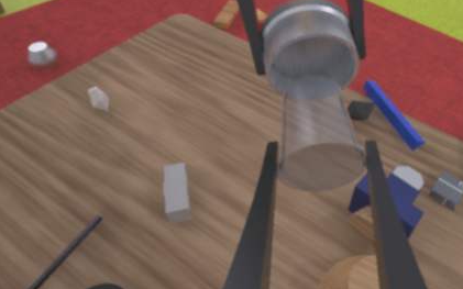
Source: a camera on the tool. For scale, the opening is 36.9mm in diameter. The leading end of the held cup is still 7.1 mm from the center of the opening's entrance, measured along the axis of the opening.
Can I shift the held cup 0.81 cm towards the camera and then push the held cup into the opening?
Yes. It's already straight, so go ahead.
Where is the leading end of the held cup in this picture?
x=311, y=96
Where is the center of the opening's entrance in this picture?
x=313, y=70
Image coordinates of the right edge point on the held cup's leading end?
x=340, y=91
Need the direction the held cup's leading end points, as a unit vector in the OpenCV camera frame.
[-0.11, -0.74, 0.67]
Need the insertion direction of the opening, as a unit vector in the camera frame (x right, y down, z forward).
[-0.15, -0.74, 0.66]
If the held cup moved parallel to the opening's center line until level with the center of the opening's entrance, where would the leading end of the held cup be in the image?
x=309, y=84
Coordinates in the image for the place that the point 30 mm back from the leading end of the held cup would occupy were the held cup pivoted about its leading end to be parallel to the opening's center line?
x=323, y=154
